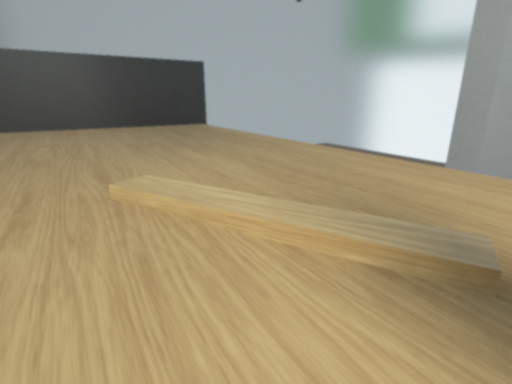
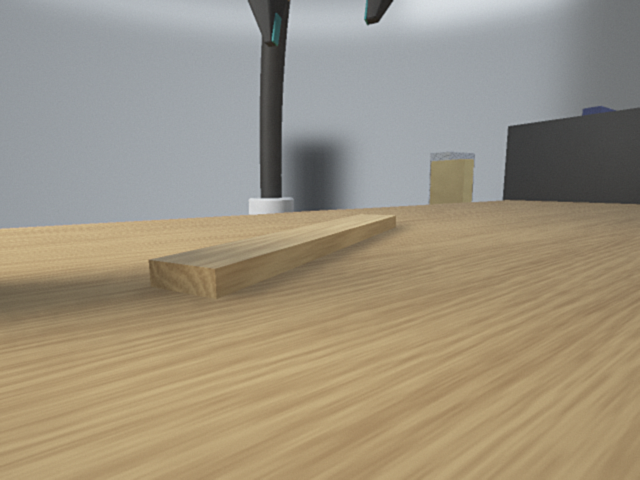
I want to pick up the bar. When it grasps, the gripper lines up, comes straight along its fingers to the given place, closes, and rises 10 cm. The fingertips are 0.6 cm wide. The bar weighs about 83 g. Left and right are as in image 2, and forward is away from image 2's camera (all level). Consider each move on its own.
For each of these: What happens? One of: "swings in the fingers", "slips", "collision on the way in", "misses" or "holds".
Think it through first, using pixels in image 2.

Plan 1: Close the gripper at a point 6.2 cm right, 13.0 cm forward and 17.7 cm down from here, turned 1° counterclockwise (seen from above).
Open fingertips: (346, 251) and (405, 256)
Their height above the table: -3.1 cm
Way in: a finger hits the table at (349, 224).
Answer: collision on the way in

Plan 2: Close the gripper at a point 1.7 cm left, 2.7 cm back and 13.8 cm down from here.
Open fingertips: (252, 238) and (340, 245)
Their height above the table: 0.9 cm
Way in: clear.
The fingers overlap it by 0.5 cm from their tips.
Width at the pads: 3.9 cm
Once gripped, the pads press on it head-on.
Weight: about 83 g
Center of mass: (322, 236)
The pads can hold that.
Answer: holds

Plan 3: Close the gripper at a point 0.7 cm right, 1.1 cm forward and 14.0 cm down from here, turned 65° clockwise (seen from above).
Open fingertips: (328, 244) and (329, 231)
Their height above the table: 0.6 cm
Way in: a finger hits the bar at (334, 223).
Answer: collision on the way in

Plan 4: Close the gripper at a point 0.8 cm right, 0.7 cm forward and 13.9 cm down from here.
Open fingertips: (290, 233) and (372, 239)
Their height above the table: 0.7 cm
Way in: clear.
The fingers overlap it by 0.7 cm from their tips.
Width at the pads: 4.0 cm
Once gripped, the pads press on it head-on.
Weight: about 83 g
Center of mass: (322, 236)
The pads can hold that.
Answer: holds

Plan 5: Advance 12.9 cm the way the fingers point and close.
Open fingertips: (253, 220) and (343, 225)
Their height above the table: 2.2 cm
Way in: clear.
Between the pads: nothing. They close 0.8 cm short of it.
Answer: misses

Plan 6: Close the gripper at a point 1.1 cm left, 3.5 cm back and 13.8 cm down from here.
Open fingertips: (258, 240) and (351, 248)
Their height above the table: 0.8 cm
Way in: clear.
The fingers overlap it by 0.5 cm from their tips.
Width at the pads: 4.0 cm
Once gripped, the pads press on it head-on.
Weight: about 83 g
Center of mass: (322, 236)
The pads can hold that.
Answer: holds

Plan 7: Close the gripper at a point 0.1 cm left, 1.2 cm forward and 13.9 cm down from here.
Open fingertips: (281, 232) and (360, 238)
Their height above the table: 0.7 cm
Way in: clear.
The fingers overlap it by 0.6 cm from their tips.
Width at the pads: 3.9 cm
Once gripped, the pads press on it head-on.
Weight: about 83 g
Center of mass: (322, 236)
The pads can hold that.
Answer: holds

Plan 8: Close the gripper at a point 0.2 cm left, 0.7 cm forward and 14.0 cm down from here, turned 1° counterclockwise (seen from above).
Open fingertips: (279, 235) and (359, 241)
Their height above the table: 0.6 cm
Way in: clear.
The fingers overlap it by 0.8 cm from their tips.
Width at the pads: 3.9 cm
Once gripped, the pads press on it head-on.
Weight: about 83 g
Center of mass: (322, 236)
The pads can hold that.
Answer: holds
